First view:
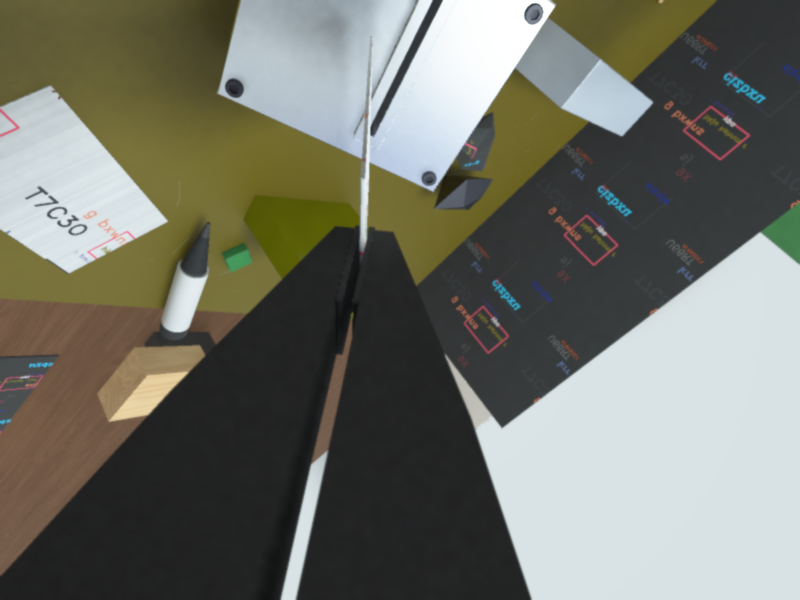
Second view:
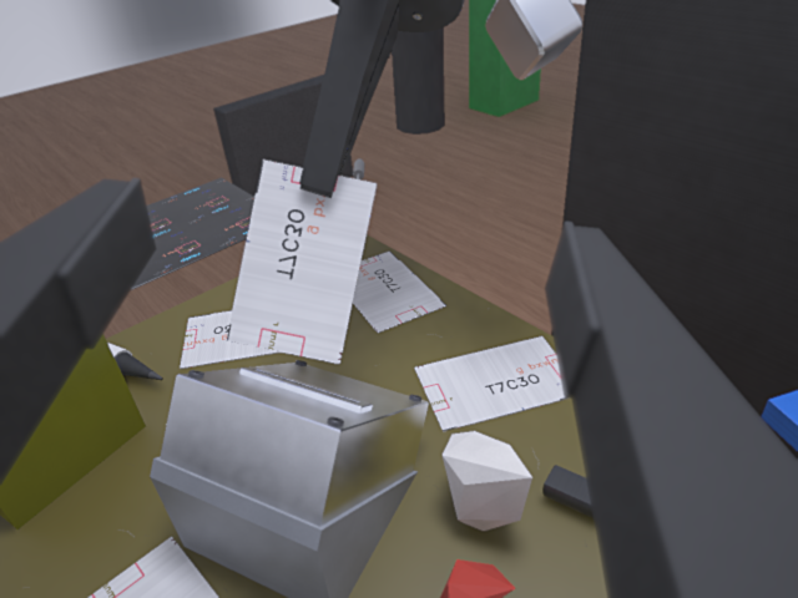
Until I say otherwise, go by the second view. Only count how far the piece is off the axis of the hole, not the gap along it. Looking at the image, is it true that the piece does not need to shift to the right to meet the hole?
No
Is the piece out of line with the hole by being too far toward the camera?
No
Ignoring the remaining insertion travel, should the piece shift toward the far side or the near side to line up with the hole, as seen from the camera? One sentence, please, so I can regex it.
It should shift toward the near side.
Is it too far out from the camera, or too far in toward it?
Too far out from the camera, 13.8 mm.
